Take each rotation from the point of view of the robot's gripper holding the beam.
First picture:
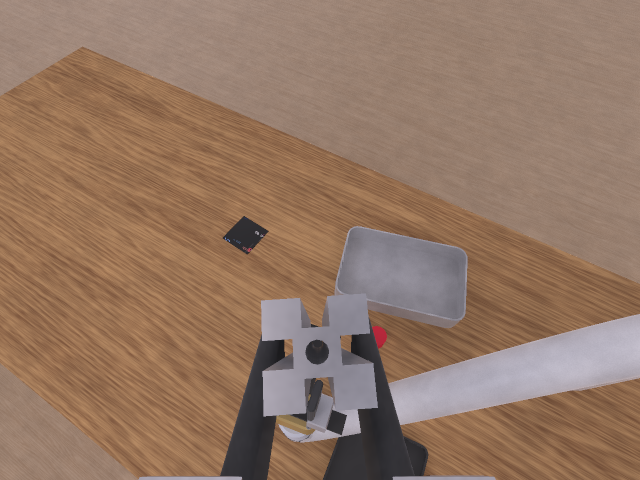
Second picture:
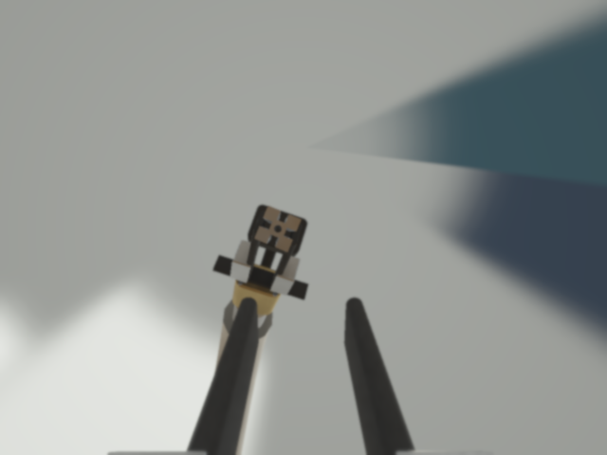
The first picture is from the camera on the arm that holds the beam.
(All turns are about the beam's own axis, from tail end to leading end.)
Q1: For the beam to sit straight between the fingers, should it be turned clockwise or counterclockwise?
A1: clockwise

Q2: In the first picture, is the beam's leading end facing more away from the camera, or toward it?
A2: away
